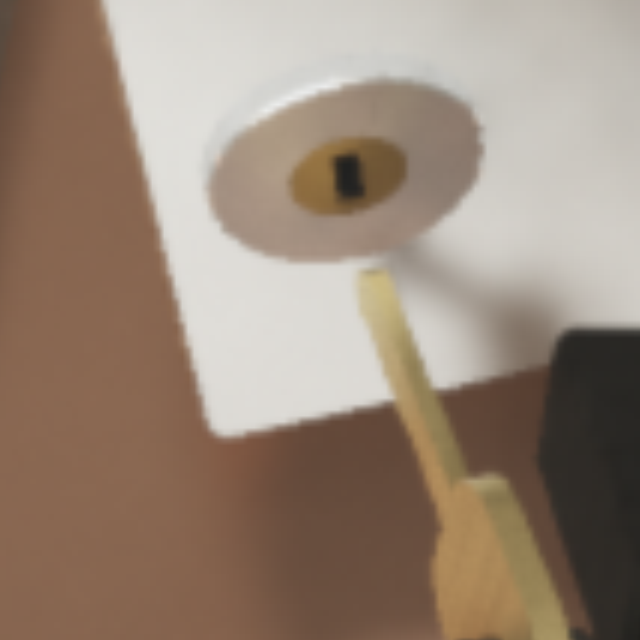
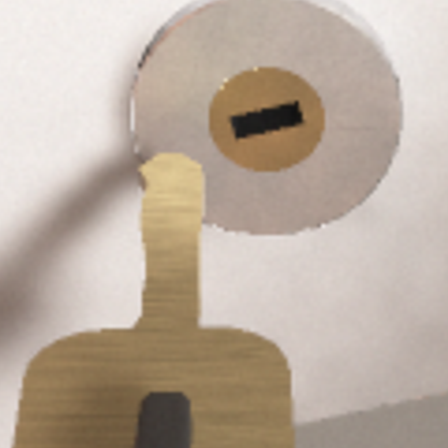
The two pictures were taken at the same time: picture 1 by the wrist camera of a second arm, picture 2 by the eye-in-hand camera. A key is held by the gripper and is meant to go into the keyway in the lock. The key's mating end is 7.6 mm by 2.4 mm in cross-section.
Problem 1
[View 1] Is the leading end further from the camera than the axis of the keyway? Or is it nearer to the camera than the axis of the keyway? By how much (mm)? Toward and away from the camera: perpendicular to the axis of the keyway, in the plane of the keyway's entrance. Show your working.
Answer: View 1: leading end at [365, 275], keyway at [348, 176]
View 2: leading end at [169, 162], keyway at [266, 120]
Let g be the gap along the axis, d the offset away from view 1's camera, and s the offset to the right in view 1
s ≈ -1.0 mm
In view 1 it looks 11.3 mm out along the axis: 0.78 g + 0.62 d = 11.3
In view 2 it looks -11.1 mm across the axis (right is positive): -0.95 d + 0.33 s = -11.1
Solving: g = 5.5 mm, d = 11.3 mm
Final answer: 11.3 mm further

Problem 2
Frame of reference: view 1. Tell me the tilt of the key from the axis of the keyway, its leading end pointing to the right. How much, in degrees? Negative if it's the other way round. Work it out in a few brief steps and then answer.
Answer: Leading end at [365, 275]
30 mm back along its center line: [450, 494]
If it were straight, that would be at [426, 501]
The difference has a component of 25.3 px to the right
At about 9.56 px/mm, that's 25.3 / 9.56 = 2.6 mm
Its tail end leans asin(2.6 / 30) = 5° that way, so its leading end points to the left
Final answer: -5
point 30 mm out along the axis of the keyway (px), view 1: [408, 399]
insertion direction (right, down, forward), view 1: [-0.19, -0.72, 0.66]
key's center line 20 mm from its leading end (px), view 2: [163, 264]
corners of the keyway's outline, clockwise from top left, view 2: [228, 116], [298, 100], [304, 124], [235, 139]
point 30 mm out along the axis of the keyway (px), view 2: [266, 250]
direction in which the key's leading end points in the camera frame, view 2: [-0.03, -0.35, 0.94]
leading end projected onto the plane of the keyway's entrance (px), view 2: [172, 140]
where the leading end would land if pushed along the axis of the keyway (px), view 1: [355, 237]

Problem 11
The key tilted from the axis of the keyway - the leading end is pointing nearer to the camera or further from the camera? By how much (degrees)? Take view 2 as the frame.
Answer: 5° nearer

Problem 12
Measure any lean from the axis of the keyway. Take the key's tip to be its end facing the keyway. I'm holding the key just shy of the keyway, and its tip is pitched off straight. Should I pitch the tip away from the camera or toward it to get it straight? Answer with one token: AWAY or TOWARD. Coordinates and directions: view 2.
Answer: AWAY
